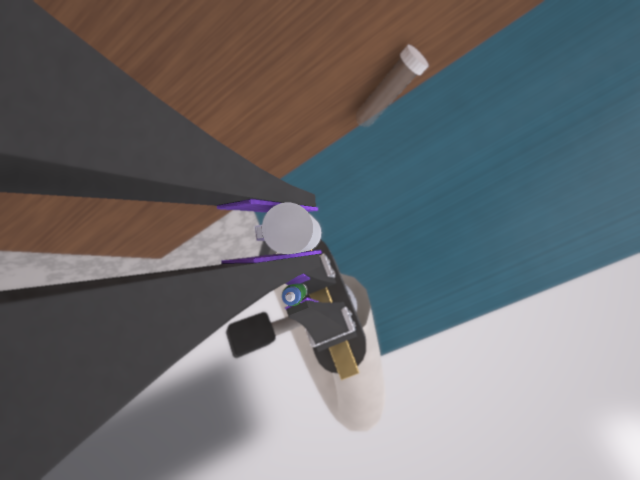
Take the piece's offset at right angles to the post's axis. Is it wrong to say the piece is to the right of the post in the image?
No

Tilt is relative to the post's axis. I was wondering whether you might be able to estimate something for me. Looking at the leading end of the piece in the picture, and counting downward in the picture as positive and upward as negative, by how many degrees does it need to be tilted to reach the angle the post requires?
+6°

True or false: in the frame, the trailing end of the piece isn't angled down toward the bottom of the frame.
False

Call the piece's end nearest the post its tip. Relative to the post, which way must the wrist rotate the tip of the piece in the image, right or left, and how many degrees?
Left, 5 degrees

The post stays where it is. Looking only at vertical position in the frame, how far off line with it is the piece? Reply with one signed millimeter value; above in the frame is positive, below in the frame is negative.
+23.4 mm

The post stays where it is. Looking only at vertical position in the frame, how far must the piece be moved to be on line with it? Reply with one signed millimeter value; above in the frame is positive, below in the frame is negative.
-23.4 mm

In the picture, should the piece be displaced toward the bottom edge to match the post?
Yes
